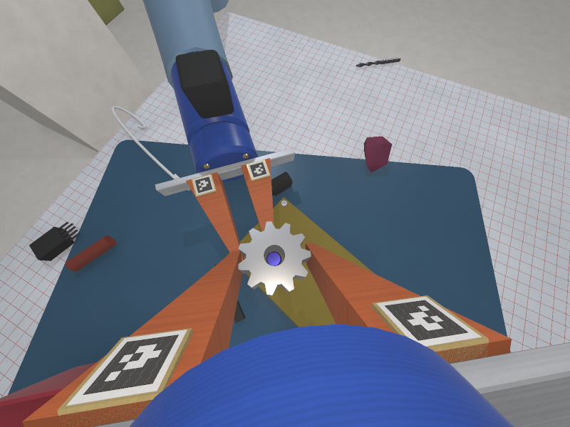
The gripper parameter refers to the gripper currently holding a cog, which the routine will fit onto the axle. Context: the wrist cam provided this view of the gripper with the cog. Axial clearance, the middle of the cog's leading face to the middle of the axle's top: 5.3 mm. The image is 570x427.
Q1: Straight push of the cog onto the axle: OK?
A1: No. Tilt the cog's back end 3° to the left and 6° toward the bottom of the picture, pivoting on its lower end. Move the cog 0.8 mm to the left and 1.2 mm toward the top of the picture. Then guide it straight on.

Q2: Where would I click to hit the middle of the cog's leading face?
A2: [274, 260]

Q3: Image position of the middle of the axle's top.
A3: [273, 259]

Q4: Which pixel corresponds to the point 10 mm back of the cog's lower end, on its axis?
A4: [274, 256]

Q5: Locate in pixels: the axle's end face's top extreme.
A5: [273, 252]

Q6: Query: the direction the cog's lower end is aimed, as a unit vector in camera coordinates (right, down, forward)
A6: [-0.04, 0.41, 0.91]

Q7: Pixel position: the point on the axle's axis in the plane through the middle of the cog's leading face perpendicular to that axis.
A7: [273, 258]

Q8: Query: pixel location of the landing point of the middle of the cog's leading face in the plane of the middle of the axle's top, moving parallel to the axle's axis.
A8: [275, 261]

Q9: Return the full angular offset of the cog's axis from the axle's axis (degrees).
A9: 7
